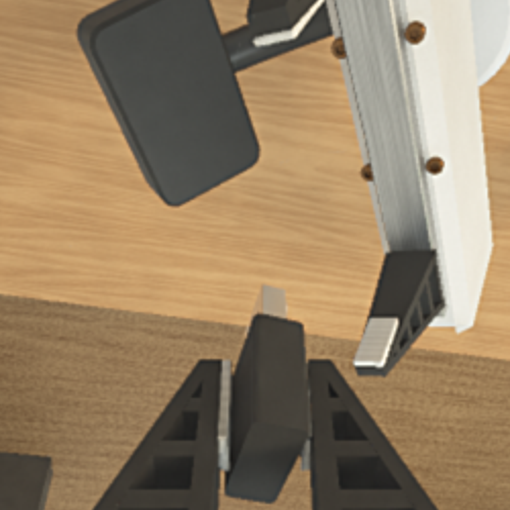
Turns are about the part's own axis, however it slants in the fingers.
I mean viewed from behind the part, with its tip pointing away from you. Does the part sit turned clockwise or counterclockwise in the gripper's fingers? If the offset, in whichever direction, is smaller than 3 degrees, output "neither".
clockwise

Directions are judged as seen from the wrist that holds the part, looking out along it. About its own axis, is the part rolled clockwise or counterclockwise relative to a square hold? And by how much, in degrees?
16 degrees clockwise

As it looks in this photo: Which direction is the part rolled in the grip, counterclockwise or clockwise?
clockwise

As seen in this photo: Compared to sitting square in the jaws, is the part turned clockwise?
yes
